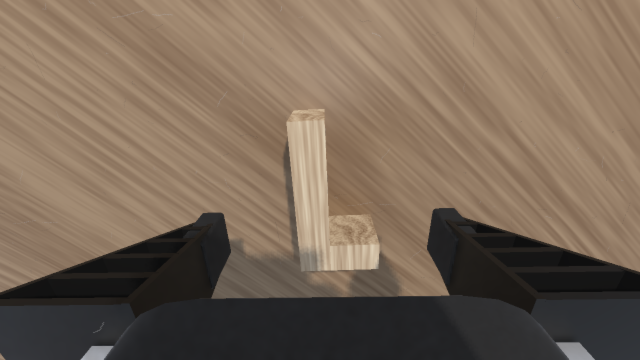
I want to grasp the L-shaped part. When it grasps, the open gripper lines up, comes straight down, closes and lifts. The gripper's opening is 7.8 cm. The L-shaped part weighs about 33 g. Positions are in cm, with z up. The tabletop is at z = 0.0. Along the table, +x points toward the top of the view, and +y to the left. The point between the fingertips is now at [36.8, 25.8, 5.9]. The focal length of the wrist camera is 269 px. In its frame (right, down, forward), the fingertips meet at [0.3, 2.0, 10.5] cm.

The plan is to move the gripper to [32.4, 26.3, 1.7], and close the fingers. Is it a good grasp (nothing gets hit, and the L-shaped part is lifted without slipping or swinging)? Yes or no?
Yes

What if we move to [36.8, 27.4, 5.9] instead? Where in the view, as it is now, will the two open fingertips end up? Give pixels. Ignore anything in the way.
[187, 232] and [387, 228]

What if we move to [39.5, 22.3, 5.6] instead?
[317, 165] and [539, 160]
